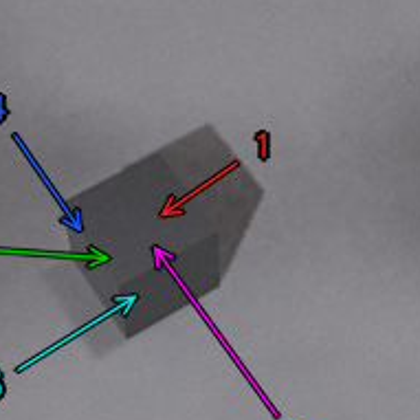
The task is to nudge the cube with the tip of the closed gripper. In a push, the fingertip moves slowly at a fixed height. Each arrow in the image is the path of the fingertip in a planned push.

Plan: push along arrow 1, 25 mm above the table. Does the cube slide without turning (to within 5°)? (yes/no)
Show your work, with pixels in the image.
The push goes from [236, 163] to [162, 214].
In the image, it goes mostly left.
The center of mass is at [142, 246]. Projected to the push's height, it's at [140, 226].
The push's line passes through the center of mass.
Pushing left, through the center of mass, slides it with almost no turn.
Answer: yes
